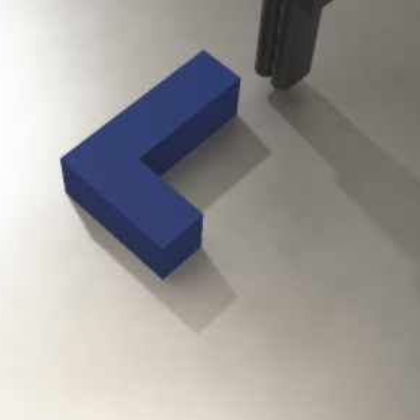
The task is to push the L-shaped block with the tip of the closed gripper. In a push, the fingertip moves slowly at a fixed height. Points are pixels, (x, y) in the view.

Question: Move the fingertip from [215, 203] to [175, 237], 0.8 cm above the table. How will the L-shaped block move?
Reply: It slides, and turns clockwise by about 20° (seen from above).
